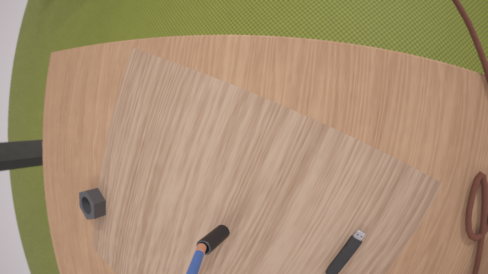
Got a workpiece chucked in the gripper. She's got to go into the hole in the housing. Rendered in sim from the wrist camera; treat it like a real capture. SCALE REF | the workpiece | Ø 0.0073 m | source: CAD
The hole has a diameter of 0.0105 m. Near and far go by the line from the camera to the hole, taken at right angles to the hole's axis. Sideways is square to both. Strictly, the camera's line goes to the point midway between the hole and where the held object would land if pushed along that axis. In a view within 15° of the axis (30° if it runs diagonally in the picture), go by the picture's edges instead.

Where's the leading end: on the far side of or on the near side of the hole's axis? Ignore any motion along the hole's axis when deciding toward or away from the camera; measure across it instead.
near side

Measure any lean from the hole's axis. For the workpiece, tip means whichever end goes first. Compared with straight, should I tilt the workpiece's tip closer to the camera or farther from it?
Closer to the camera.

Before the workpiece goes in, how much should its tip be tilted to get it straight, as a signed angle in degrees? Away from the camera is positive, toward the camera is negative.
-15°

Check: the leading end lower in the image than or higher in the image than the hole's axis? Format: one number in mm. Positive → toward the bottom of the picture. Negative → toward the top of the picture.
-1.4

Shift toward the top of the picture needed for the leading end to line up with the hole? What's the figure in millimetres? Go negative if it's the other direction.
-1.4
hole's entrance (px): [203, 247]
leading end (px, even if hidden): [201, 246]
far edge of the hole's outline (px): [199, 250]
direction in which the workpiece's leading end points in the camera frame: [0.01, -0.04, 1.00]
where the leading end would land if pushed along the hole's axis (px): [205, 244]
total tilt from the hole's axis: 21°
